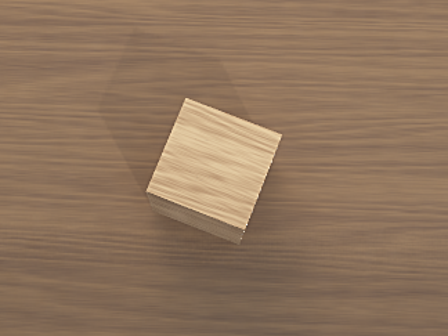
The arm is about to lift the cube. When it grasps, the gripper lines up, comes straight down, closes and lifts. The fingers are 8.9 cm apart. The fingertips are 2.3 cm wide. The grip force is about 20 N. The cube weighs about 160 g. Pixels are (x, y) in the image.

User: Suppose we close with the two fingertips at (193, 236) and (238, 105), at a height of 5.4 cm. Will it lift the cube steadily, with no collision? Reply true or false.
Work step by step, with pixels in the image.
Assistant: Way in: clear.
The fingers overlap it by 1.0 cm from their tips.
Width at the pads: 6.5 cm
Once gripped, the pads press on it head-on.
Weight: about 160 g
Center of mass: (213, 174), 0.1 cm horizontally from the middle of where it's gripped
The pads can hold that.
Answer: true
